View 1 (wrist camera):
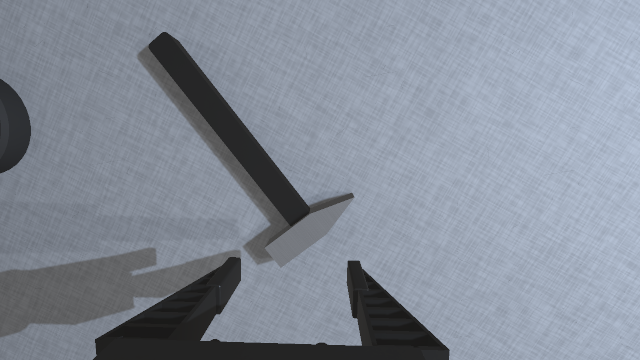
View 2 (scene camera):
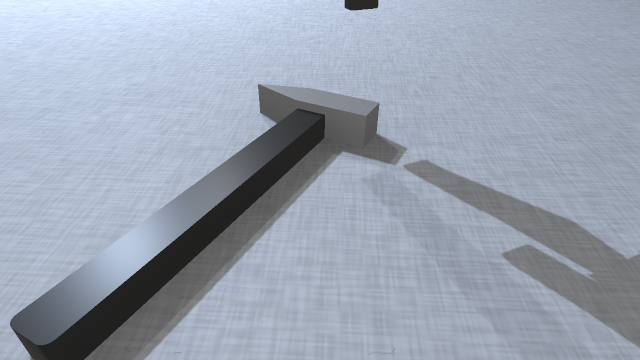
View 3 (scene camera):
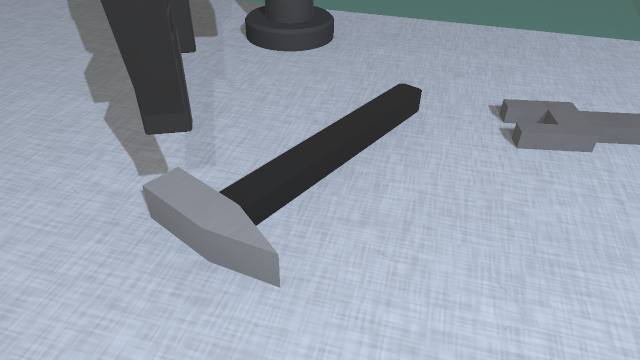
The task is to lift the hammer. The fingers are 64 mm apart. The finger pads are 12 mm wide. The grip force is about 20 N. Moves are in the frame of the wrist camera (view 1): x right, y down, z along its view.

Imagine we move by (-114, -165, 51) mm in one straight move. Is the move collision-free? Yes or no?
Yes
